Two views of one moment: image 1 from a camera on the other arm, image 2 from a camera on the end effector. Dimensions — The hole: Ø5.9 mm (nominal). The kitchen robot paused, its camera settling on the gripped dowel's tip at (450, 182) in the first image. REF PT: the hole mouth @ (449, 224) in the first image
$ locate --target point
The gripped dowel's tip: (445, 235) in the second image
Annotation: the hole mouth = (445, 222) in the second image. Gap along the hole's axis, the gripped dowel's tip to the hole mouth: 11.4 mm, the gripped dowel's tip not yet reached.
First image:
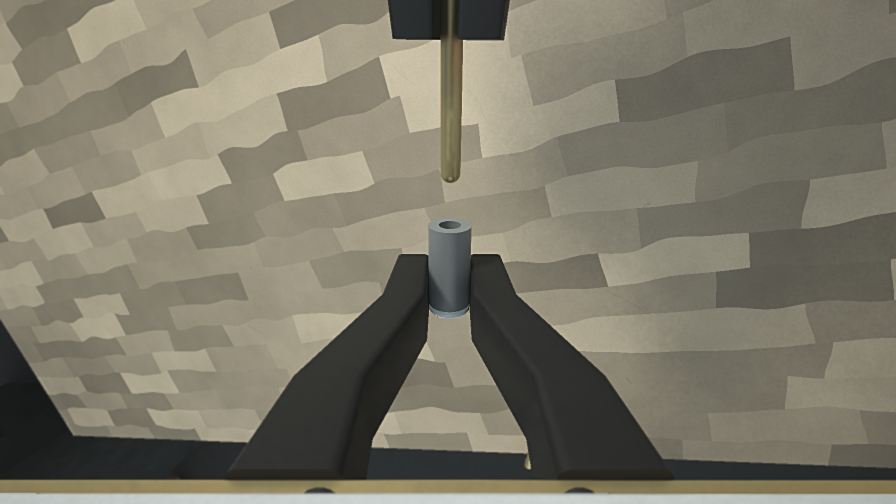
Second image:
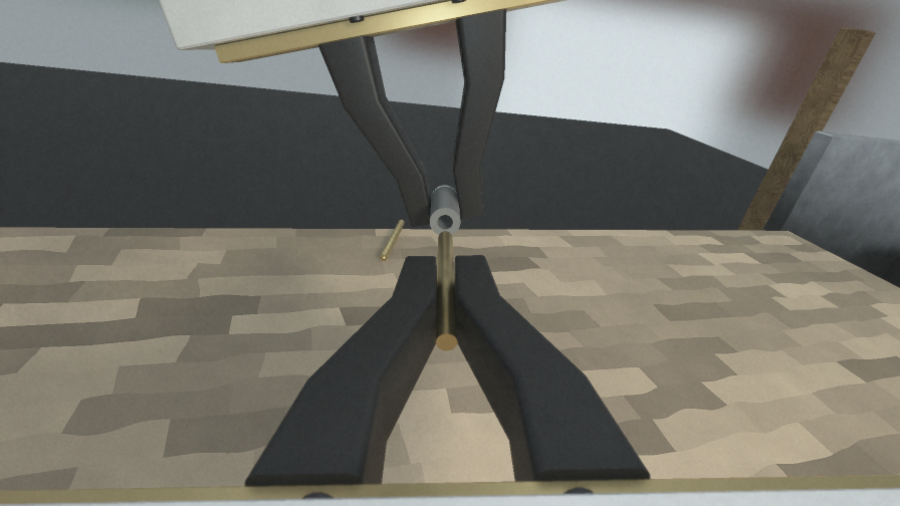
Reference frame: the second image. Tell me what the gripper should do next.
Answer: It's lined up and straight, so guide it straight in.
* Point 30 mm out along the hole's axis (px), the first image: (451, 106)
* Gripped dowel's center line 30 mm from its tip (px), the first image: (451, 53)
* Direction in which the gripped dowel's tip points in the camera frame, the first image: [-0.01, 0.91, 0.41]
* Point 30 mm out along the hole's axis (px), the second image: (445, 260)
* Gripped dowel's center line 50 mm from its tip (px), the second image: (446, 318)
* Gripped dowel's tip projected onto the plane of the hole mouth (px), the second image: (445, 222)
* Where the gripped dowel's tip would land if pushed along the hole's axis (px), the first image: (449, 224)
